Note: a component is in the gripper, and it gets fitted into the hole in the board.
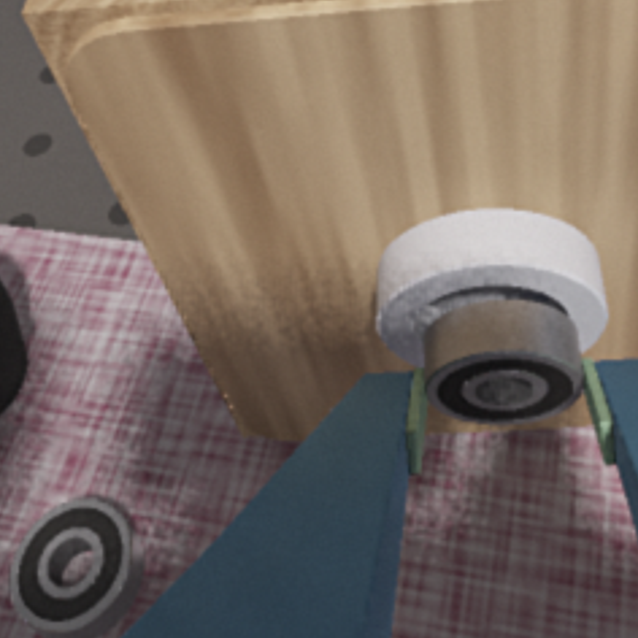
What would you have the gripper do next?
Move the component 1 mm left and 1 mm away from the camera. Then guide it straight in.
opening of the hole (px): [491, 326]
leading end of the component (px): [500, 339]
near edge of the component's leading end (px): [497, 299]
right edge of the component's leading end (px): [578, 335]
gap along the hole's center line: 2 mm
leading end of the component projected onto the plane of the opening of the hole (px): [499, 323]
